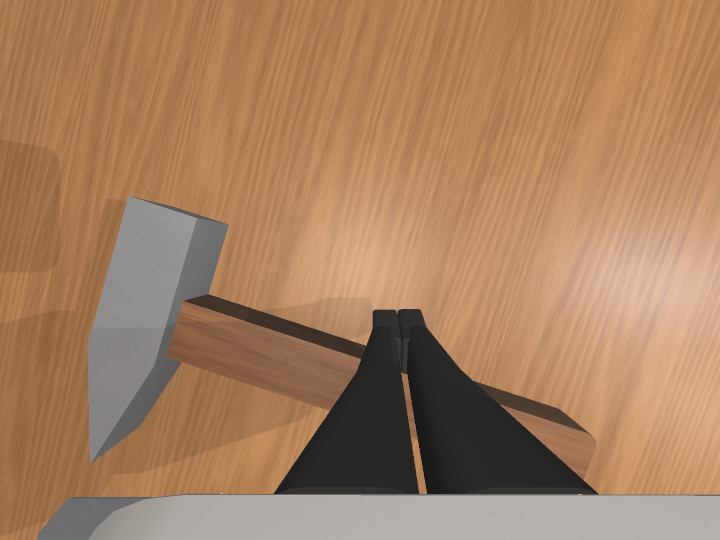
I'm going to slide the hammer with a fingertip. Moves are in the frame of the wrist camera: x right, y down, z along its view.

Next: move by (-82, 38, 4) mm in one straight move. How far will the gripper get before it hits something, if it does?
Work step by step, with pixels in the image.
Path of the gripper's tip: (396, 325) to (175, 426)
Height above the table: 16 mm to 16 mm
After 7 mm, a finger hits the hammer at (356, 358).
Answer: About 7 mm

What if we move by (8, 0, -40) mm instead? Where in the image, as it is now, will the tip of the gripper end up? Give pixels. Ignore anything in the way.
(452, 355)

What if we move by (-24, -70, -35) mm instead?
(315, 69)

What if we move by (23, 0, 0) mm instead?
(459, 325)
